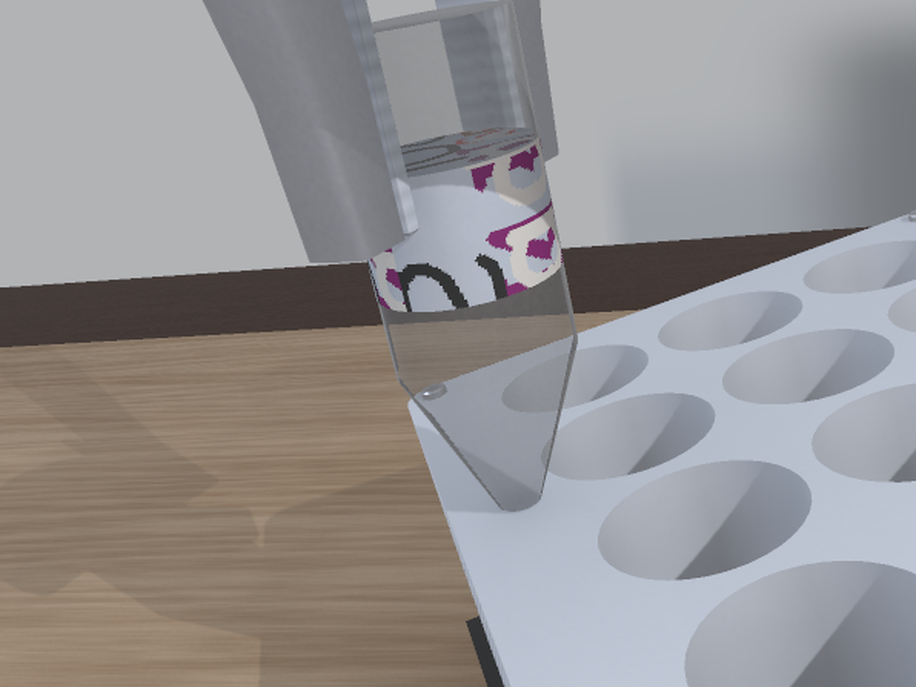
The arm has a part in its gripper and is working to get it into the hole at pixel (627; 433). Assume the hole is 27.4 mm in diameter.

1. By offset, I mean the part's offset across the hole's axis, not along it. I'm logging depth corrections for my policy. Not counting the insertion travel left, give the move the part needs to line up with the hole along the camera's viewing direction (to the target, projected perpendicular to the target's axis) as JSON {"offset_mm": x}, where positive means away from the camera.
{"offset_mm": 11.4}
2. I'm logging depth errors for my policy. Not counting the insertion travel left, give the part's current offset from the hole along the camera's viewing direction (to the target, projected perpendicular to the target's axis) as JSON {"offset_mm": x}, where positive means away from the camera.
{"offset_mm": -11.4}
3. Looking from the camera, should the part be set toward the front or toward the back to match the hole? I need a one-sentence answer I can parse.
It should be set toward the back.
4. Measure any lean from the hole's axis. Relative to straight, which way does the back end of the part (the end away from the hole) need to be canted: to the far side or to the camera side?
Far side
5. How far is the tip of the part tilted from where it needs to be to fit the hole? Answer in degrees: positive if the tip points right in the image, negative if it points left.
-5.0°
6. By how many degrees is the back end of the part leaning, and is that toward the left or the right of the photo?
5.0°, toward the right.
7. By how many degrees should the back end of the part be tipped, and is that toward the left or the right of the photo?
5.0°, toward the left.
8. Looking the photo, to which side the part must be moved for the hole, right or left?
Right
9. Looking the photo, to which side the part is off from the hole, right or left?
Left
